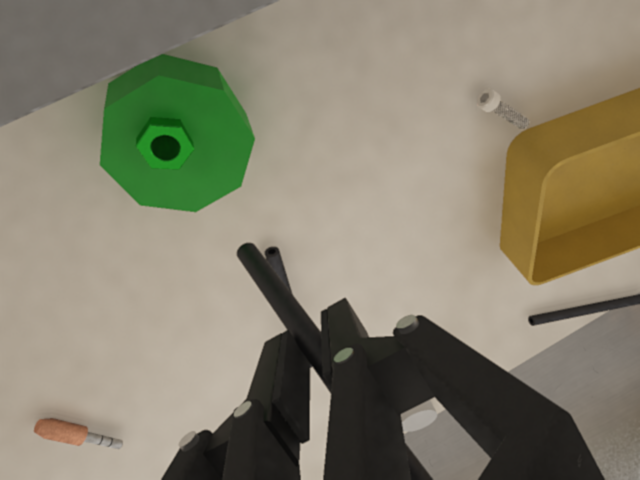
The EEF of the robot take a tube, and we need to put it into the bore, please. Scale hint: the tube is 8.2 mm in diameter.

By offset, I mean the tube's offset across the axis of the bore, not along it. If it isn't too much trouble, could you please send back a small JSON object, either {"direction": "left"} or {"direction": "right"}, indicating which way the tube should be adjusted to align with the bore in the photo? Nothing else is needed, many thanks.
{"direction": "left"}
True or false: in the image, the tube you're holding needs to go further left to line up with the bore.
True
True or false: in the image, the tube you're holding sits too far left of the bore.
False
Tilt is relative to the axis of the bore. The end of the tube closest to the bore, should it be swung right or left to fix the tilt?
It should be swung right.
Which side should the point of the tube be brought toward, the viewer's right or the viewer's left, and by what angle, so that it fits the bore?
The viewer's right, 14.0°
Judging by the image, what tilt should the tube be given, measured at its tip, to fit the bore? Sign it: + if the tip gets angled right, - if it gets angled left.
14.0°
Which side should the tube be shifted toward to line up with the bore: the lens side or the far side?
the lens side
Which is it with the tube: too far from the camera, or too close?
Too far from the camera, 35 mm.
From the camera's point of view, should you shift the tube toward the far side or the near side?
The near side
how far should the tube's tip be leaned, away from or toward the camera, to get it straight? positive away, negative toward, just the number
-5.1°
